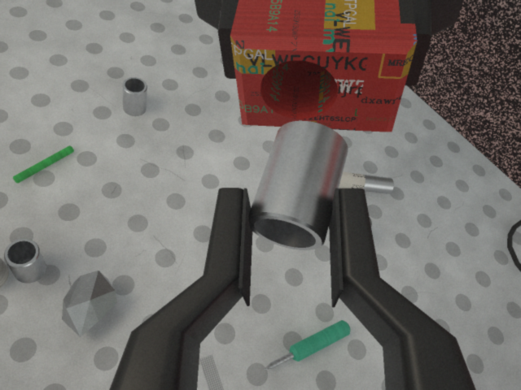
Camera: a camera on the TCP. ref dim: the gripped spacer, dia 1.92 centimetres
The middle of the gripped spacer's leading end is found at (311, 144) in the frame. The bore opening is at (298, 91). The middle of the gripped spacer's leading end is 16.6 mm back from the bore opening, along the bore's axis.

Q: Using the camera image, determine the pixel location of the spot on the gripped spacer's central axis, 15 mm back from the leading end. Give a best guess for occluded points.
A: (296, 193)

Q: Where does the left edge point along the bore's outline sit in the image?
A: (260, 89)

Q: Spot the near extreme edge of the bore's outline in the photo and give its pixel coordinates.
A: (300, 60)

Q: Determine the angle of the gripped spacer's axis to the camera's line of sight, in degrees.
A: 56.8

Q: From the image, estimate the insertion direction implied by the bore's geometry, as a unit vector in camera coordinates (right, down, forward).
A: [0.11, -0.83, 0.55]

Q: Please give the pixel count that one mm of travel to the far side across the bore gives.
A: 2.7

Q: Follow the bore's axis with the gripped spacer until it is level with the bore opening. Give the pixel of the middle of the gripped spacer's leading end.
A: (315, 99)

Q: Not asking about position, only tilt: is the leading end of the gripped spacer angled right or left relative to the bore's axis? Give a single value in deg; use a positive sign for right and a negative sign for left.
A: 10.5

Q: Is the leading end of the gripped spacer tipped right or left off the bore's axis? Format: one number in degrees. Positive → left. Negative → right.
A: -10.5

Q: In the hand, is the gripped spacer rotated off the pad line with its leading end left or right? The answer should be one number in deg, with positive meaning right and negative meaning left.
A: 15.2

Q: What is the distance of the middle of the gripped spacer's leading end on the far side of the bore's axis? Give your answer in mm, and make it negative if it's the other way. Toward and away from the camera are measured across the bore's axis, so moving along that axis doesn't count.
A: 2.5

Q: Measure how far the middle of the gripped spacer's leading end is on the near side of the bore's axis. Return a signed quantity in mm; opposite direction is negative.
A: -2.5

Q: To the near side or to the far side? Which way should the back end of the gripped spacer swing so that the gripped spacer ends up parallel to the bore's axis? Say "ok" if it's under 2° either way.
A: near side

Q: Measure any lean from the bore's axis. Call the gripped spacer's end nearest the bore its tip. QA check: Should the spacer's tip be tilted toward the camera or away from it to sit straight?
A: The tip should be tilted 7.1° away from the camera.
